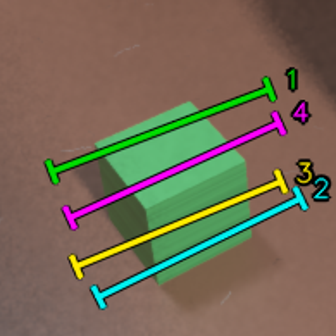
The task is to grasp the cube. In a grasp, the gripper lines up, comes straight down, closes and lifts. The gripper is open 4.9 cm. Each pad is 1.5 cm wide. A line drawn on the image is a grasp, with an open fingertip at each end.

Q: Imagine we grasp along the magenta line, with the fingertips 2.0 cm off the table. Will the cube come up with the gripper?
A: Yes
